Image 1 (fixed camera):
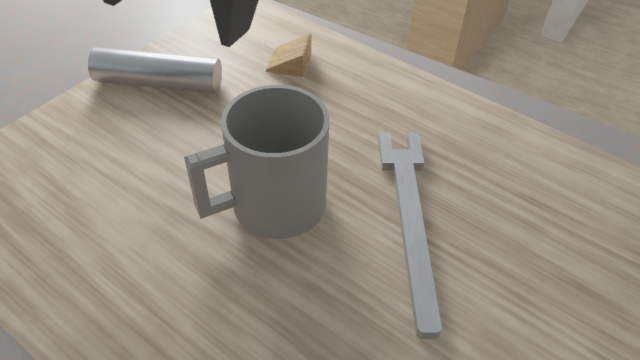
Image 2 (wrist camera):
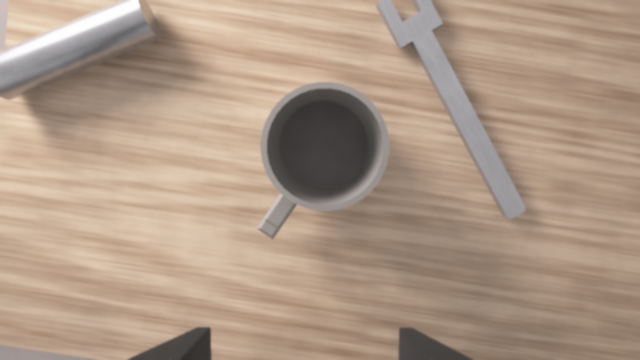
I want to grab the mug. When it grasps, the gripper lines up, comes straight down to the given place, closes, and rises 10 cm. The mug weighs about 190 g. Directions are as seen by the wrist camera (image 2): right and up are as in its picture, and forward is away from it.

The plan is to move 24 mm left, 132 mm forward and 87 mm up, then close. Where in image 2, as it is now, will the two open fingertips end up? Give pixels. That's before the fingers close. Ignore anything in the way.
[224, 132] and [324, 132]

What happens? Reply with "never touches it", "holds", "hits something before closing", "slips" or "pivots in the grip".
holds
